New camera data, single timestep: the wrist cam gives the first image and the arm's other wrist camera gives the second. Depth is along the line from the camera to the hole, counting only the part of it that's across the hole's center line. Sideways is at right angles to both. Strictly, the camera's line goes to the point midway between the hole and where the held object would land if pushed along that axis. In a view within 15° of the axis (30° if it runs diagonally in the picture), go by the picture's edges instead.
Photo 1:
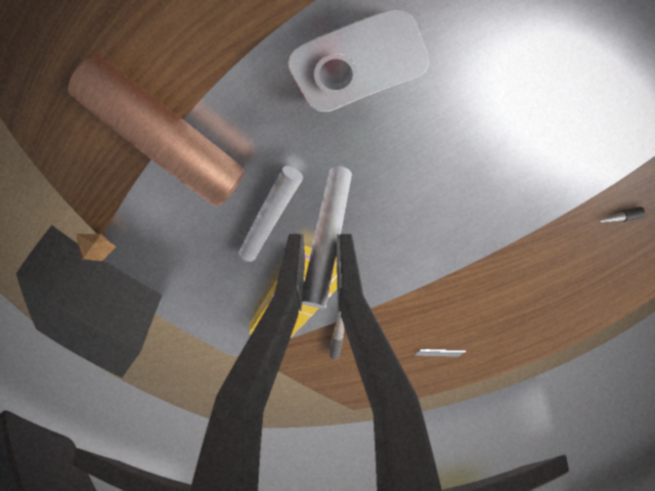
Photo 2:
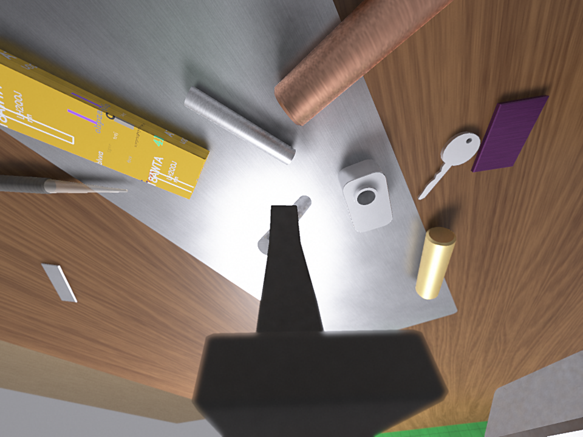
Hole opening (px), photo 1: (336,74)
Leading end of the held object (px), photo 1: (340,173)
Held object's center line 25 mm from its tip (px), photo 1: (330,221)
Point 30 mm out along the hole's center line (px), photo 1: (338,90)
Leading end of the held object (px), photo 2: (305,201)
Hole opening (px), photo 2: (366,197)
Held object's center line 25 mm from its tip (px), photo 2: (291,216)
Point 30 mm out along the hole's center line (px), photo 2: (379,226)
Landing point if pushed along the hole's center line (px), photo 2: (304,199)
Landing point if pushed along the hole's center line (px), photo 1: (340,170)
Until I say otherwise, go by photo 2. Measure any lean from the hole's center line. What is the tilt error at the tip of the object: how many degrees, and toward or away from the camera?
21° away from the camera
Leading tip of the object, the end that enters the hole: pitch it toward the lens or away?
Toward the lens
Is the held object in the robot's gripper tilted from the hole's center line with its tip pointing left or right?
Right
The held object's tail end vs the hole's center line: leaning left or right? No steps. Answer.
Left
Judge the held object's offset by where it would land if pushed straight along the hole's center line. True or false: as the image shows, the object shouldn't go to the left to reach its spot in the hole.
True
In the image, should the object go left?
No
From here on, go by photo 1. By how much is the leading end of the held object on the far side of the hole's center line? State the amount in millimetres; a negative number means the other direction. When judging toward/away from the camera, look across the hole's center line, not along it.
44
